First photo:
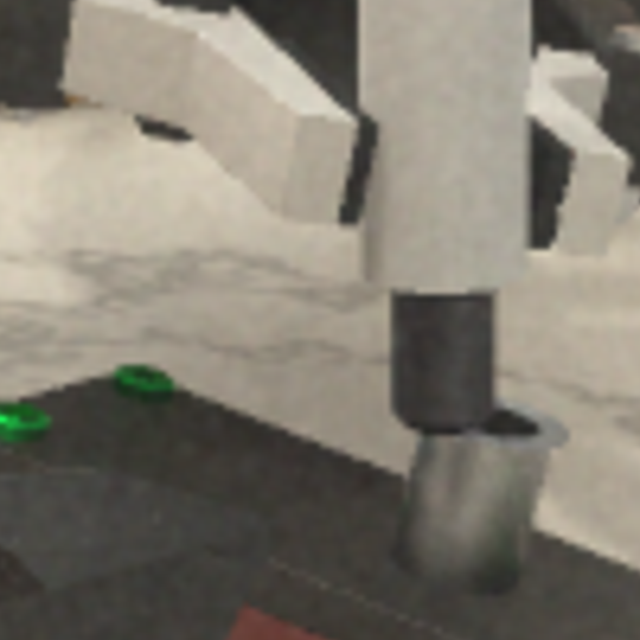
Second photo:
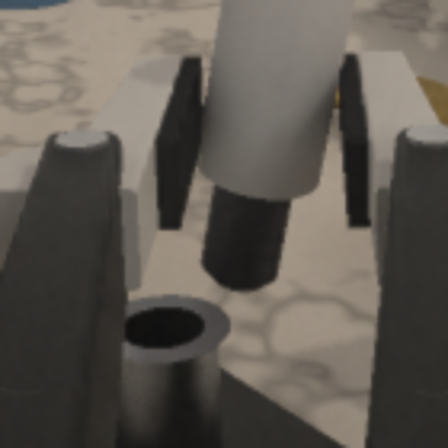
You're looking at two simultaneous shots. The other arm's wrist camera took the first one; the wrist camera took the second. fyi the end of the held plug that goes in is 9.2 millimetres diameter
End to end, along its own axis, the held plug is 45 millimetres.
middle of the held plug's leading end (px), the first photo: (443,424)
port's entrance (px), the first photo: (490,419)
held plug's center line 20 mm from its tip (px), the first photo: (443,203)
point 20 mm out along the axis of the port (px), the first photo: (539,211)
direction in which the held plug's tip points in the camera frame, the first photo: [0.02, 0.90, 0.44]
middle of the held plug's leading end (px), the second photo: (237,277)
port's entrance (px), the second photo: (162,327)
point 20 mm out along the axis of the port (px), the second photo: (154,156)
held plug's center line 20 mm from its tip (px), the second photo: (266,120)
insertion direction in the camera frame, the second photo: [0.04, 0.99, 0.16]
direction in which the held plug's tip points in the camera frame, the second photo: [-0.16, 0.96, 0.24]
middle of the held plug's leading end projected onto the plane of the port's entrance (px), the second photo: (238,292)
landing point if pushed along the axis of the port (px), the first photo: (438,444)
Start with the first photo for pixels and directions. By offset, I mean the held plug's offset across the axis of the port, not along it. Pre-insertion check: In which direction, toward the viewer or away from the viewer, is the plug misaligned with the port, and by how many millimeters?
Toward the viewer, 11 mm
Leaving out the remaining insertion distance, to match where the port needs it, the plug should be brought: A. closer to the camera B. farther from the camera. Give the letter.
B
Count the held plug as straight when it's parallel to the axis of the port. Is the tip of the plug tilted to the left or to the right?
The tip is tilted to the right.
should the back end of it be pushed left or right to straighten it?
right
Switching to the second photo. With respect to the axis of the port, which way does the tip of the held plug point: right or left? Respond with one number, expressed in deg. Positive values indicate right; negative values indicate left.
-11
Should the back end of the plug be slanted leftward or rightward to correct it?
It should be slanted leftward.
